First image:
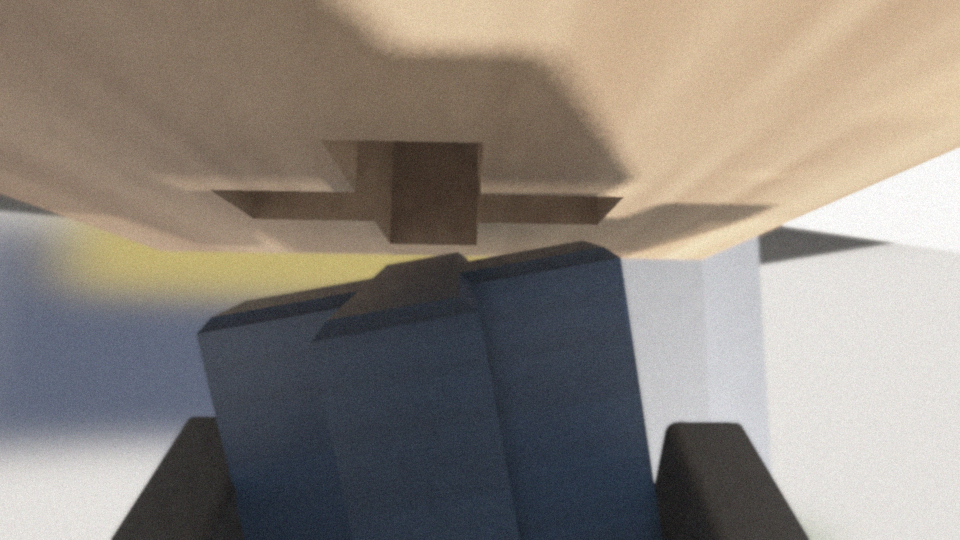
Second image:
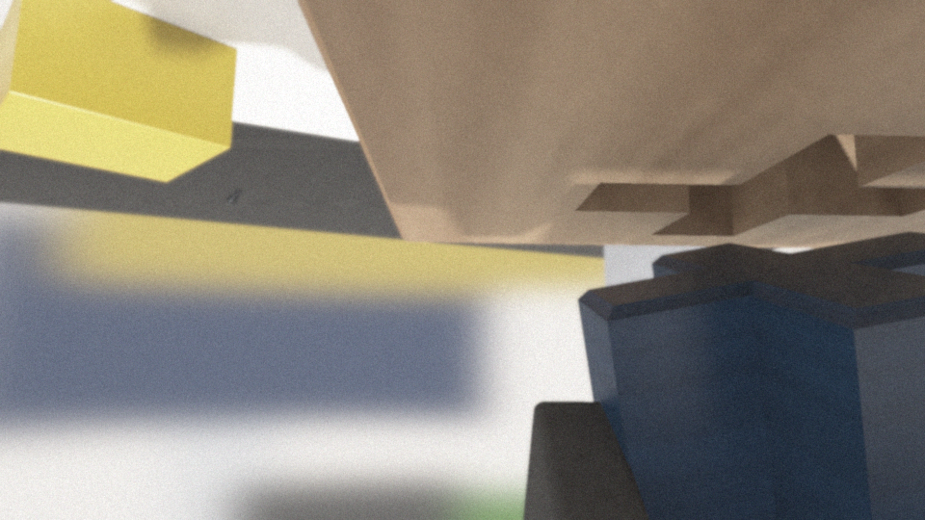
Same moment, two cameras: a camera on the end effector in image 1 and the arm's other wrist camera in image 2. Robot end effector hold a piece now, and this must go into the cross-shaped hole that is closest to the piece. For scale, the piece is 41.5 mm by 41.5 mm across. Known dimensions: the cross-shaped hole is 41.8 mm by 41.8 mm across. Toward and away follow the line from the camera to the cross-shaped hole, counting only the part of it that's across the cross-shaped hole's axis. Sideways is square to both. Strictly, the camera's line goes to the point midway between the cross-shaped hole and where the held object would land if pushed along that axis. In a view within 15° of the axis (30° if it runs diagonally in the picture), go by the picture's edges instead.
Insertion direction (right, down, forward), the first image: [0.01, -0.99, 0.15]
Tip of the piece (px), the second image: [773, 265]
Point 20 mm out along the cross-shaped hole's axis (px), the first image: [417, 391]
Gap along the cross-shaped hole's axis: 7.8 mm
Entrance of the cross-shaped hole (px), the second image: [766, 201]
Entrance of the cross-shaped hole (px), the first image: [422, 208]
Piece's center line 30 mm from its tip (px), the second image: [801, 516]
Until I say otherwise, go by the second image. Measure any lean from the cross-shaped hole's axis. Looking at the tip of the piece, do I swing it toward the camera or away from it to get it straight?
Away
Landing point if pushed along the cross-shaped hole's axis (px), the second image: [768, 196]
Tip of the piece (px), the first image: [412, 275]
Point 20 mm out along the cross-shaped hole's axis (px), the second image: [778, 377]
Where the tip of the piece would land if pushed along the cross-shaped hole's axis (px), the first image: [414, 204]
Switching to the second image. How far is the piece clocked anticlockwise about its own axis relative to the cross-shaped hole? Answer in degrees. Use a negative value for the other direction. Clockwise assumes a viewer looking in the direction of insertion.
0
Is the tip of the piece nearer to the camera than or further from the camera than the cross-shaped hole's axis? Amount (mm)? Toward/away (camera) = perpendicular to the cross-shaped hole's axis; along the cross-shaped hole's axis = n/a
Nearer, 2.0 mm
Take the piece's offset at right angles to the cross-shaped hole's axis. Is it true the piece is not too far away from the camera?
Yes
